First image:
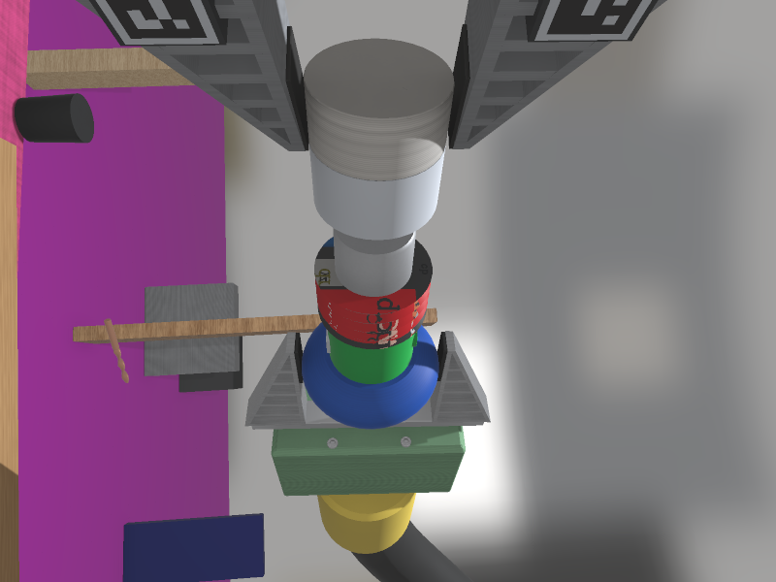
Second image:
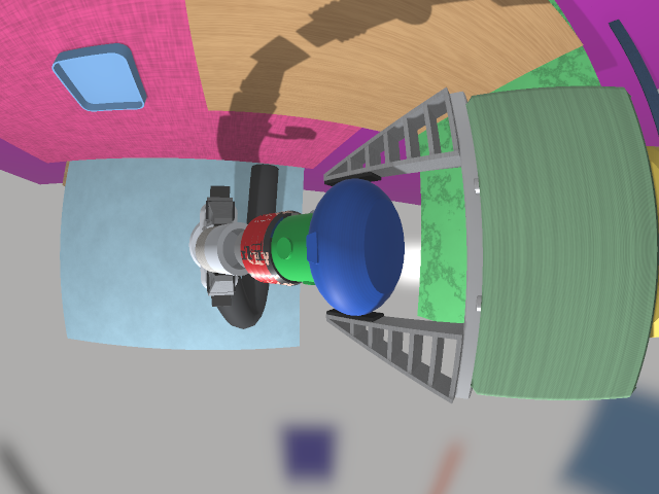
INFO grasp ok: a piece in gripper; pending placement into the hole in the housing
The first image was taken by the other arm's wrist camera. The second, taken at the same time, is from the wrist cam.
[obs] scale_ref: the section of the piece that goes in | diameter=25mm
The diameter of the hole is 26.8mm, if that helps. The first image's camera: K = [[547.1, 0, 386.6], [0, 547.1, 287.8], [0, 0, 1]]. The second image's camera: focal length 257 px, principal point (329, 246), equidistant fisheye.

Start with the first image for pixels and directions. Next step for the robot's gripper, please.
It's lined up and straight, so guide it straight in.
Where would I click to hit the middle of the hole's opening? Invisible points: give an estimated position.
(375, 195)
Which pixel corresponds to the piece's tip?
(374, 225)
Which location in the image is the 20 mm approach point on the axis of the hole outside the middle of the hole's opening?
(374, 244)
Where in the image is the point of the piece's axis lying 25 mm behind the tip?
(373, 279)
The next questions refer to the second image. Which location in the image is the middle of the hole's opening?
(240, 249)
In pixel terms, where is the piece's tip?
(250, 248)
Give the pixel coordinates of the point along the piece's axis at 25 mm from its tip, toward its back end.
(276, 248)
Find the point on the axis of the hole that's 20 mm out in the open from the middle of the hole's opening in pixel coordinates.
(258, 248)
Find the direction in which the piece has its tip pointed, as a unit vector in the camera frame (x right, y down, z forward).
[-0.79, 0.01, 0.61]
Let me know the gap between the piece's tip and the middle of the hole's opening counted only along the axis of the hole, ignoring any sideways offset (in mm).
11.6
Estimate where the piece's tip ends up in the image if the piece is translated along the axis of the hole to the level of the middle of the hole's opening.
(240, 249)
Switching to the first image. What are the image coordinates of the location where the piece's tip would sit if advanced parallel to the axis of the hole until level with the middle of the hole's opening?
(375, 195)
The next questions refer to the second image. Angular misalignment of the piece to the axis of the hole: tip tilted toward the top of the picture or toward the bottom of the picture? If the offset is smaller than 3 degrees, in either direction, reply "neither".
neither
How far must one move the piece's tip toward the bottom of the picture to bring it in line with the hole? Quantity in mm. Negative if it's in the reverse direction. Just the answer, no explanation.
0.0
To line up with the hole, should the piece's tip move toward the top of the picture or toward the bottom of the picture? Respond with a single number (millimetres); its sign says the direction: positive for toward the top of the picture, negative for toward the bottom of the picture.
0.0
